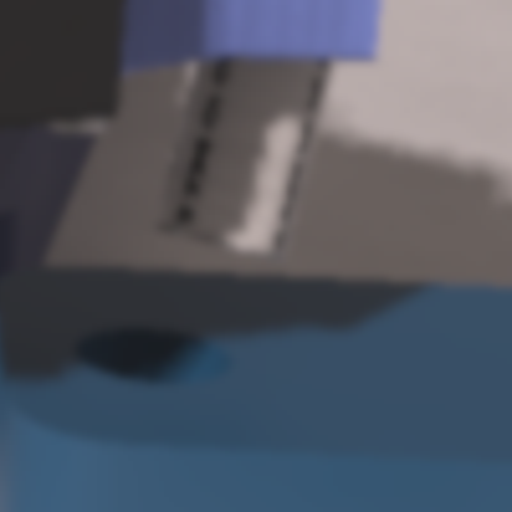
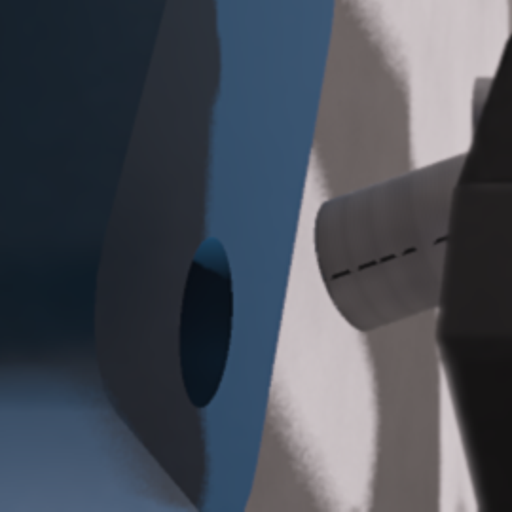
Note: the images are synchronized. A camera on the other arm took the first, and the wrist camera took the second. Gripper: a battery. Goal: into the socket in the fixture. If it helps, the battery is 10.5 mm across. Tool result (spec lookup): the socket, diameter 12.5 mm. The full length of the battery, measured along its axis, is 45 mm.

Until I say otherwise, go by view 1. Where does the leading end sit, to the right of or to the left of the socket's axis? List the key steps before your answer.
Leading end at (218, 245), socket at (152, 355)
Gap along the axis ≈ 9.5 mm
Pushed straight in, it lands at (209, 358)
Its miss has a component of 56.4 px right
Scale that way ≈ 12.7 px/mm
Offset = 56.4 / 12.7 = 4.4 mm
=> Right
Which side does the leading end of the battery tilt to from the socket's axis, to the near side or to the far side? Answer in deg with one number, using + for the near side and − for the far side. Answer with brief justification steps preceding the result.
If it were straight, the battery would be seen about 72° from end-on
It's seen about 90° from end-on
Its rear end leans 90 - 72 = 18° to the far side, so its leading end points to the near side
=> 18
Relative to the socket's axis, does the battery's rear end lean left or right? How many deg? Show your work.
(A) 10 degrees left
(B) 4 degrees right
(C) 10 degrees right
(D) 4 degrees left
Leading end at (218, 245)
10 mm back along its center line: (250, 122)
If it were straight, that would be at (228, 124)
The difference has a component of 21.7 px right
At about 12.88 px/mm, that's 21.7 / 12.88 = 1.7 mm
Its rear end leans asin(1.7 / 10) = 10° that way, so its leading end points left
=> C
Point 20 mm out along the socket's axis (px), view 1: (172, 114)
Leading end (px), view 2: (343, 267)
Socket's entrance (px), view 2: (207, 321)
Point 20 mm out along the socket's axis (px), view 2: (475, 320)
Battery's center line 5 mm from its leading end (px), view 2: (403, 246)
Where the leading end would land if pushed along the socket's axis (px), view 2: (219, 267)
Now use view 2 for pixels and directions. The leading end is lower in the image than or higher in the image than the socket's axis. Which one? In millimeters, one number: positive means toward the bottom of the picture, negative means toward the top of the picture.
-4.0
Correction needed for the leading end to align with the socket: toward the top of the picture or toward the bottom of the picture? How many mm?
4.0 mm down
